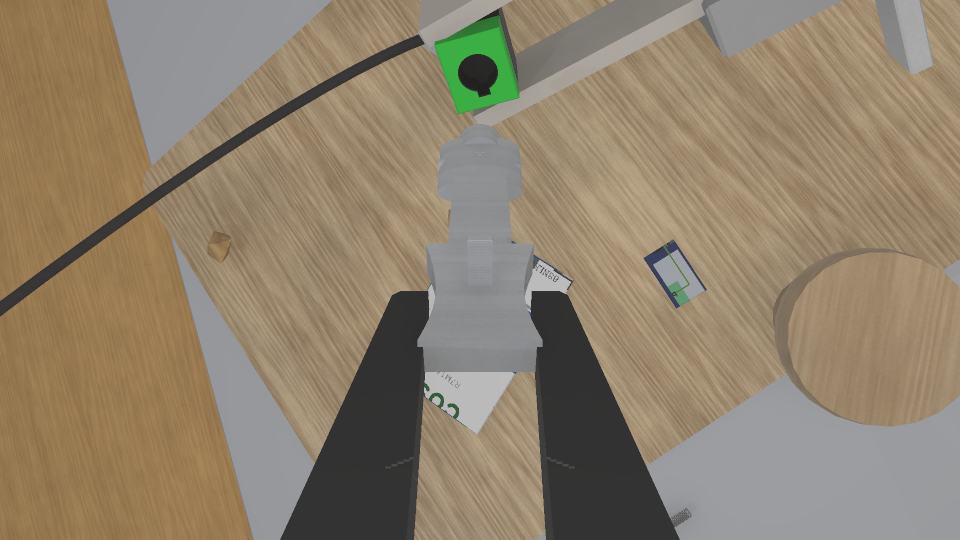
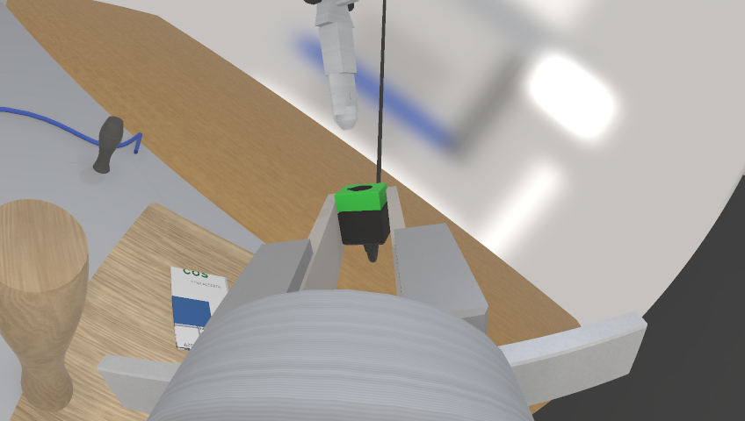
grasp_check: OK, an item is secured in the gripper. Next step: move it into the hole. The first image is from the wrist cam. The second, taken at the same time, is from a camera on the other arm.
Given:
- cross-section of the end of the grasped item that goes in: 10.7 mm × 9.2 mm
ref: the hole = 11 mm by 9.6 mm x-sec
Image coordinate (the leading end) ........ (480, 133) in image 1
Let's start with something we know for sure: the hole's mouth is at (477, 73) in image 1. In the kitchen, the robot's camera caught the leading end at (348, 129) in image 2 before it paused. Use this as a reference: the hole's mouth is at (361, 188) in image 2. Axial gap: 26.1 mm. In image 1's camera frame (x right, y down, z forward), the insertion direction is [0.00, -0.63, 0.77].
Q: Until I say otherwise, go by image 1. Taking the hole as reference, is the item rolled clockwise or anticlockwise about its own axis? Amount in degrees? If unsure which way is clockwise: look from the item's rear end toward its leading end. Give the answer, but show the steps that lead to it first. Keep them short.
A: Across its leading end, its midline runs from (471, 133) to (488, 133)
Matched to the hole, that would run from (471, 135) to (488, 130)
So it's rolled about 16° clockwise
So: clockwise, 16°
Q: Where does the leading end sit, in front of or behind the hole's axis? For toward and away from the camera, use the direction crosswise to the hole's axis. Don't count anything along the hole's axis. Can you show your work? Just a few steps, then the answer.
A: Image 1: leading end at (480, 133), hole at (477, 73)
Image 2: leading end at (348, 129), hole at (361, 188)
Let g be the gap along the axis, d the offset away from image 1's camera, and s the offset to the right in image 1
s ≈ 0.5 mm
In image 1 it looks 13.2 mm out along the axis: 0.43 g + 0.9 d = 13.2
In image 2 it looks 25.7 mm out along the axis: 0.98 g + 0.12 d - 0.18 s = 25.7
Solving: g = 26.0 mm, d = 2.2 mm
So: behind
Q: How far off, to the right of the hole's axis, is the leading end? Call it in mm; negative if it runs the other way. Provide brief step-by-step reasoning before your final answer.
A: Leading end at (480, 133), hole at (477, 73)
Gap along the axis ≈ 26.1 mm
Pushed straight in, it lands at (480, 81)
Its miss has a component of 2.0 px to the right
Scale that way ≈ 3.98 px/mm
Offset = 2.0 / 3.98 = 0.5 mm
So: 0.5
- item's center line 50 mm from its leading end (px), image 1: (480, 274)
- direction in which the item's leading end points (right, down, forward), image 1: [0.00, -0.63, 0.77]
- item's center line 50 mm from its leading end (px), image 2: (334, 17)
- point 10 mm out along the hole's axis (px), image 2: (358, 165)
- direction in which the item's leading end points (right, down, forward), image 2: [0.12, 0.95, 0.29]
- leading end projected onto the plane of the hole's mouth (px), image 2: (356, 188)
